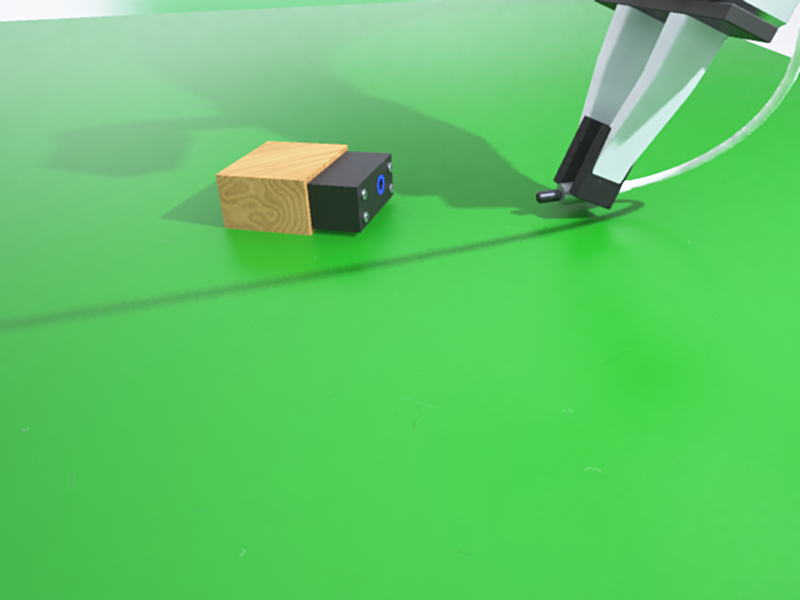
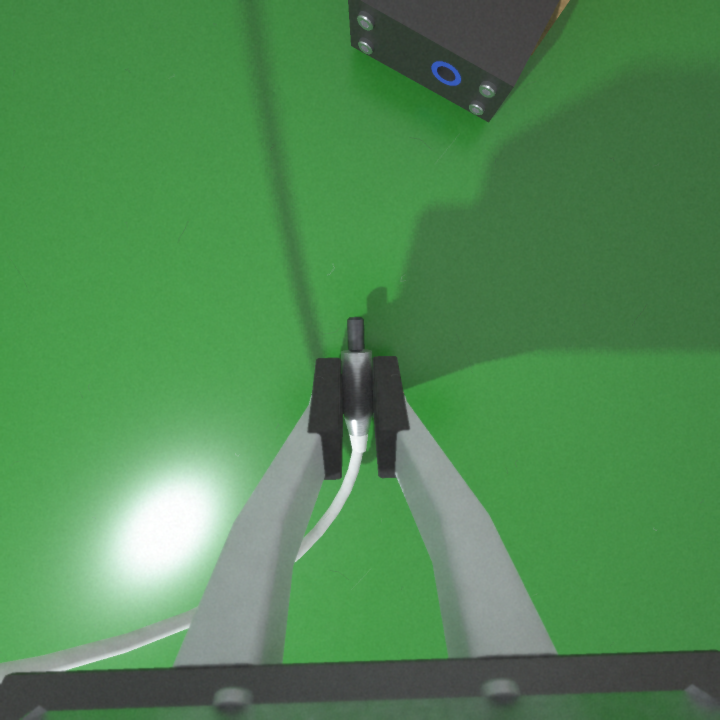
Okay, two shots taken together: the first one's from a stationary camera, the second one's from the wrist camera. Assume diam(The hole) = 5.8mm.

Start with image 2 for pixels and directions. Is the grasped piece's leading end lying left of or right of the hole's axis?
right

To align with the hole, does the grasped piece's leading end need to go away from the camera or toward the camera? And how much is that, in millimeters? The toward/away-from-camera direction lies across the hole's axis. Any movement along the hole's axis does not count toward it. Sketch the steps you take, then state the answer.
Image 2: tip at [355, 316], hole at [446, 73]
Image 1: tip at [537, 197], hole at [380, 184]
Let g be the gap along the axis, d the offset away from image 2's camera, and s the offset to the right in image 2
s ≈ 8.4 mm
In image 2 it looks 65.3 mm out along the axis: 0.88 g + 0.47 d - 0.02 s = 65.3
In image 1 it looks 1.4 mm across the axis (down is positive): 0.95 d - 0.32 s = 1.4
Solving: g = 72.1 mm, d = 4.3 mm
=> 4.3 mm toward

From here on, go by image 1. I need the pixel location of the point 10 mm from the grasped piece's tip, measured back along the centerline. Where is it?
[558, 194]

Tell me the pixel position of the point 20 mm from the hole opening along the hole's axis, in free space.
[421, 187]

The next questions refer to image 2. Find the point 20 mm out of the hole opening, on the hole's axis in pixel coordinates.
[411, 142]

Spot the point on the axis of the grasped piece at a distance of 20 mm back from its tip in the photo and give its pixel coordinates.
[357, 378]

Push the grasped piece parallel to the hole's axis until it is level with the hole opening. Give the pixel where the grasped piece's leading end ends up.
[467, 96]

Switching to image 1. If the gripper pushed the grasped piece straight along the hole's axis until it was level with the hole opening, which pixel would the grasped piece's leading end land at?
[386, 187]

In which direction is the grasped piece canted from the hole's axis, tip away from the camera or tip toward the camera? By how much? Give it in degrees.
27° toward

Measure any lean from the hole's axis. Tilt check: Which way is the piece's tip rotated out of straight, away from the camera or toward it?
The tip is rotated 27° toward the camera.
